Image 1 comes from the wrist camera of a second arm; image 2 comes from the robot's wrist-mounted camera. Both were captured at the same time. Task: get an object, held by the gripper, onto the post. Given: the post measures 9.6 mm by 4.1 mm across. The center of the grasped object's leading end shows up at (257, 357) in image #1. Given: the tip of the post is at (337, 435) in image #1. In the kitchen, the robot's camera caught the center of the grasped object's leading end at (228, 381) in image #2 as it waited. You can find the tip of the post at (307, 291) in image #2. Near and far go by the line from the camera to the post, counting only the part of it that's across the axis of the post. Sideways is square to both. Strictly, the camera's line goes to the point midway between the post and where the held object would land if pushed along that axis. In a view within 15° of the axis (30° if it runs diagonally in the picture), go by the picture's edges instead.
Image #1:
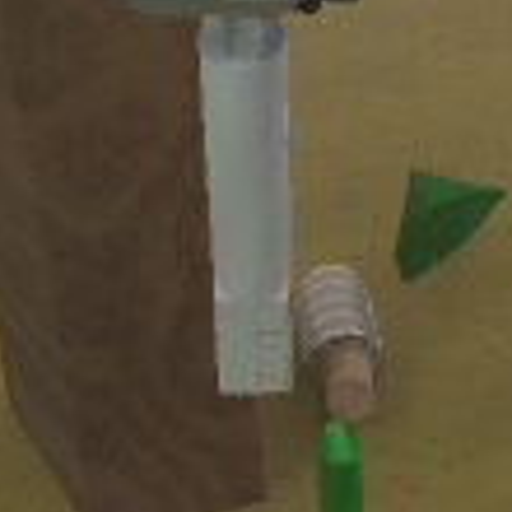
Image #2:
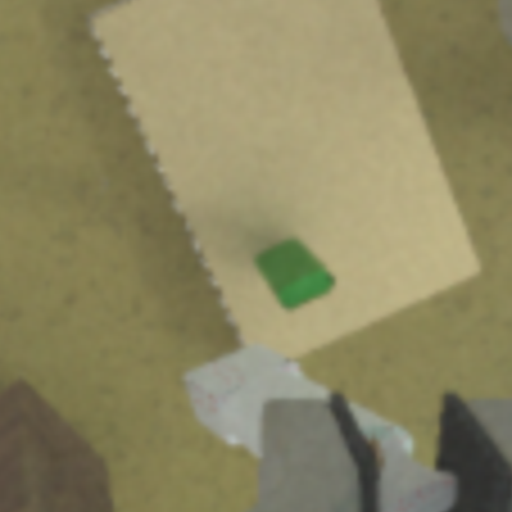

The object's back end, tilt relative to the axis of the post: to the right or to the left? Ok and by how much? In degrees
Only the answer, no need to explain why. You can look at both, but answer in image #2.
Right, 15°
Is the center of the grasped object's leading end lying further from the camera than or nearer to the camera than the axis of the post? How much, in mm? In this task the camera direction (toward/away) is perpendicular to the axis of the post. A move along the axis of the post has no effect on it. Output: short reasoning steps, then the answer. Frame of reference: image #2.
Image #2: leading end at (228, 381), post at (307, 291)
Image #1: leading end at (257, 357), post at (337, 435)
Let g be the gap along the axis, d the offset away from image #2's camera, and s the offset to the right in image #2
s ≈ -17.9 mm
In image #2 it looks 3.6 mm out along the axis: 0.35 g + 0.92 d + 0.14 s = 3.6
In image #1 it looks 9.6 mm out along the axis: 0.91 g - 0.09 d - 0.41 s = 9.6
Solving: g = 3.0 mm, d = 5.5 mm
Answer: Further, 5.5 mm
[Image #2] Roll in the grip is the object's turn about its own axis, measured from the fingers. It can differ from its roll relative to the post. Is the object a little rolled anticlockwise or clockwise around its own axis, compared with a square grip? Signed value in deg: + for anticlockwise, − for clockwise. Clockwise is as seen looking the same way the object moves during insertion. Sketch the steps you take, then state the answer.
Across its leading end, its midline runs from (189, 397) to (266, 364)
Square in the fingers, that would run from (187, 384) to (267, 377)
So it's rolled about 19° anticlockwise
Answer: +19
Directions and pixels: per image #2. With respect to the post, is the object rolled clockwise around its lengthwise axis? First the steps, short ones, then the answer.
Across its leading end, its midline runs from (189, 397) to (266, 364)
Matched to the post, that would run from (192, 403) to (264, 359)
So it's rolled about 8° clockwise
Answer: Yes
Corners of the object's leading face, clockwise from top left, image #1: (224, 324), (292, 323), (292, 393), (219, 395)
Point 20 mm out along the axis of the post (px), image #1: (332, 262)
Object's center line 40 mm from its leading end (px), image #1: (242, 47)
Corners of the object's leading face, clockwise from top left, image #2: (182, 374), (259, 341), (272, 387), (197, 420)
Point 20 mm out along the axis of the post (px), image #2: (339, 331)
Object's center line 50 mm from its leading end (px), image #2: (399, 489)
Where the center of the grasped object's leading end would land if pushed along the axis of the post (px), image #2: (225, 374)
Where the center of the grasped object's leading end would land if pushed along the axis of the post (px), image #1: (258, 381)
